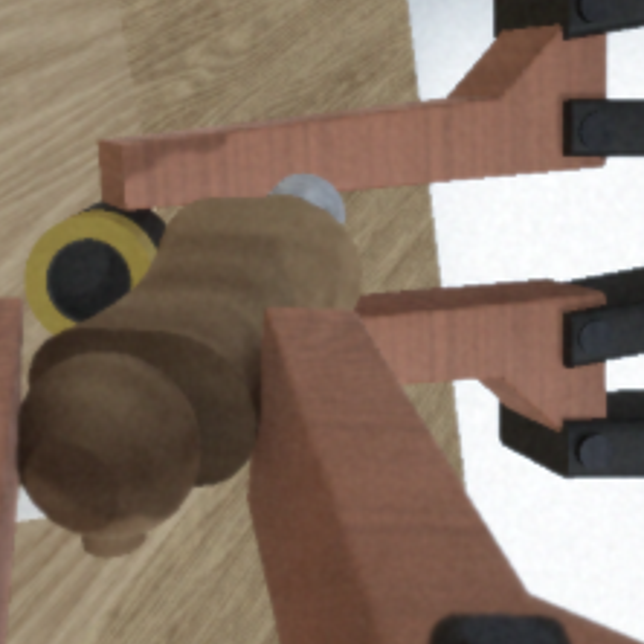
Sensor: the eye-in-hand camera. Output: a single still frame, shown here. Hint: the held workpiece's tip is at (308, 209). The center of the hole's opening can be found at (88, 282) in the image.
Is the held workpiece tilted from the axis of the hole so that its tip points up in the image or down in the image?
Up
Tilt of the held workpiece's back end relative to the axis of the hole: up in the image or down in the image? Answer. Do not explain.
Down
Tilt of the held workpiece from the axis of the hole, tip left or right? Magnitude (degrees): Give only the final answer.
Right, 16°
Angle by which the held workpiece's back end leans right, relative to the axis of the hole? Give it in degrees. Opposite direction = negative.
-16
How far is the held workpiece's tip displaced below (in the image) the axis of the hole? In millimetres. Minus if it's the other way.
-10.3
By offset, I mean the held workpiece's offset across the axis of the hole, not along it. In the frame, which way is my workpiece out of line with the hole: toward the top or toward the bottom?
top
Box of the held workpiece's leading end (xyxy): [272, 174, 344, 243]
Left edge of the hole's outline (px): (49, 281)
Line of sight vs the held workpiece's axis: 29°
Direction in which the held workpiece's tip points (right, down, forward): [0.43, -0.50, 0.75]
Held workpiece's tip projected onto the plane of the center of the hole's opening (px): (312, 199)
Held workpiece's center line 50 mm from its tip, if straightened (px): (283, 271)
